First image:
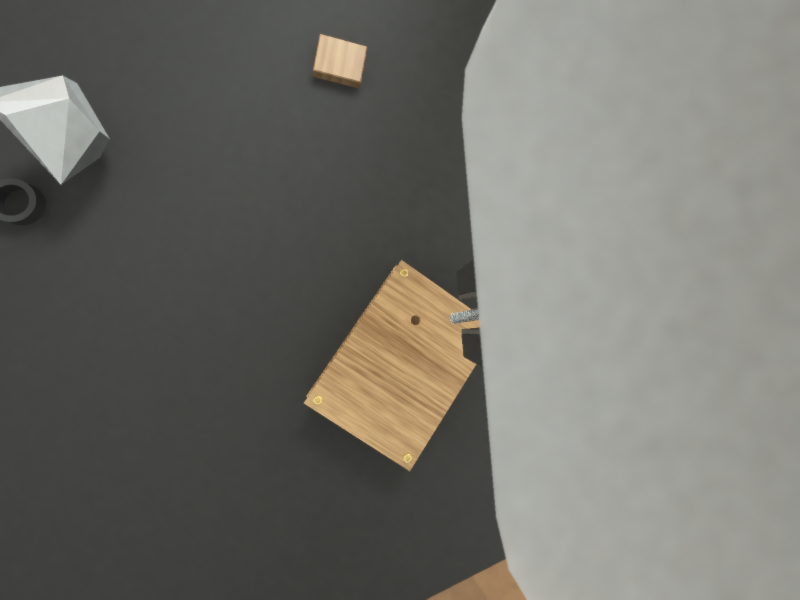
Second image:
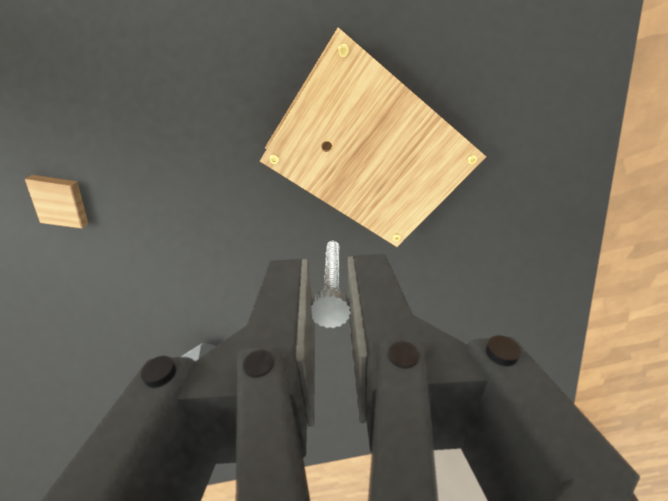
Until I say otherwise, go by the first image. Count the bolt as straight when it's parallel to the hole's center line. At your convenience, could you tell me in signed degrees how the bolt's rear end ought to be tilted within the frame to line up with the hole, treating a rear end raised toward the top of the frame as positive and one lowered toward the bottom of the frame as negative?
-3°
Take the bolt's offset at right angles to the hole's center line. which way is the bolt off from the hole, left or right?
left
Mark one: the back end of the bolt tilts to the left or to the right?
right
